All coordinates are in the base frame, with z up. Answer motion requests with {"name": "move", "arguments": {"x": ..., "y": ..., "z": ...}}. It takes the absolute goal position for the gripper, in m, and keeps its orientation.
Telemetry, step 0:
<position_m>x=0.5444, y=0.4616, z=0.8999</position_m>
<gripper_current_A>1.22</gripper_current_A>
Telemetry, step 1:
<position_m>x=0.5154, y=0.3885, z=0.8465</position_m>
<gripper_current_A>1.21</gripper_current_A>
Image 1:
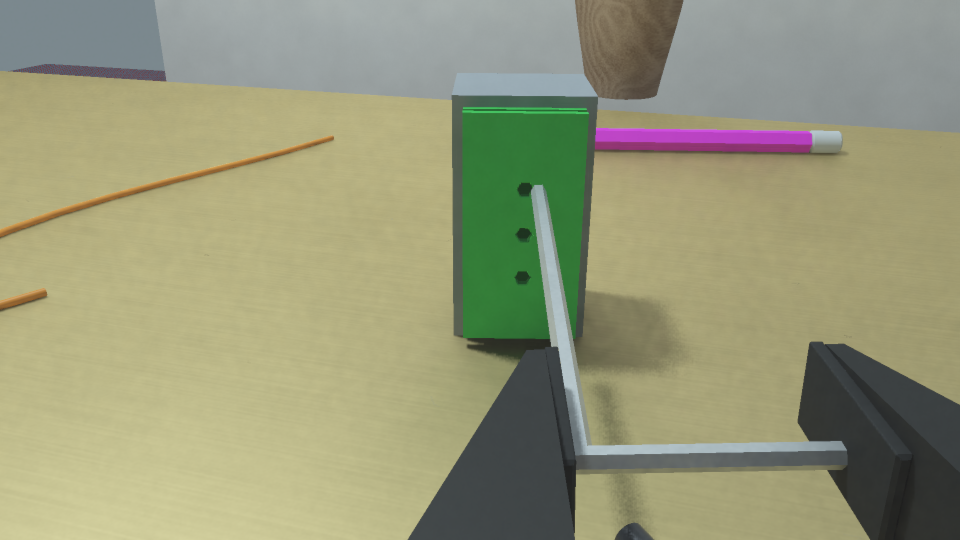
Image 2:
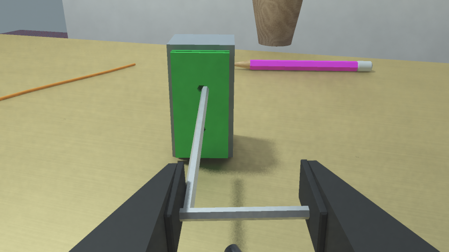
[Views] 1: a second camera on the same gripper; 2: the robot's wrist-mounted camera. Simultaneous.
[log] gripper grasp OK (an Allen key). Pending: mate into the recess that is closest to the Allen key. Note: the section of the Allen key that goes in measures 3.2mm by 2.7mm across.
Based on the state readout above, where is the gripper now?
x=0.5154, y=0.3885, z=0.8465
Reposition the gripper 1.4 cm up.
{"name": "move", "arguments": {"x": 0.5154, "y": 0.3885, "z": 0.8605}}
